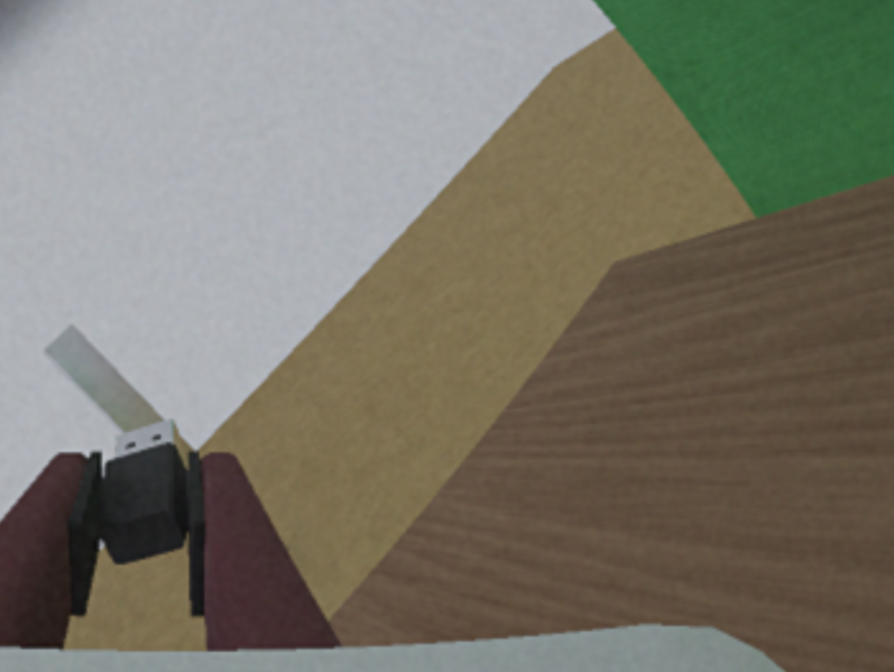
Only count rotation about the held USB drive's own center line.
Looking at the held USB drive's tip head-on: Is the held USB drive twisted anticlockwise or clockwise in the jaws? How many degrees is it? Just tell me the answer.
20.0° clockwise
